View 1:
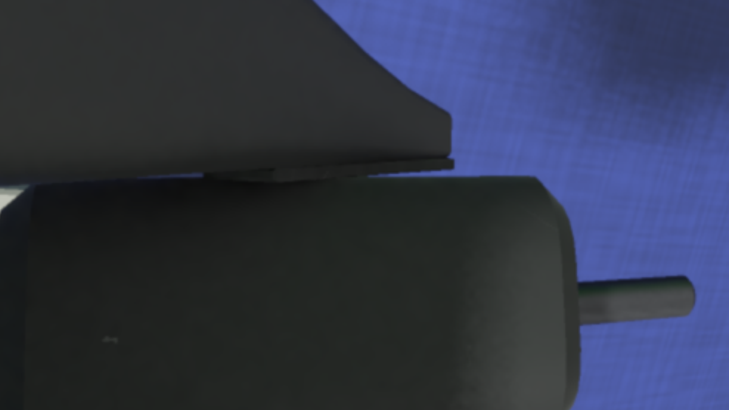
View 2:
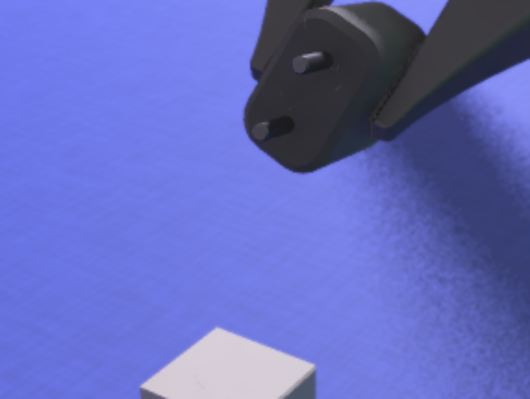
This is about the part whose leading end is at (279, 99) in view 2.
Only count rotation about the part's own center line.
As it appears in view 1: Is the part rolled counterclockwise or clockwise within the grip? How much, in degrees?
Counterclockwise, 11°

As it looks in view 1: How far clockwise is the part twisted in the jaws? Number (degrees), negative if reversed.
-11

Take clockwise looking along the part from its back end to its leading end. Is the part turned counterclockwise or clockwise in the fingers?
Counterclockwise
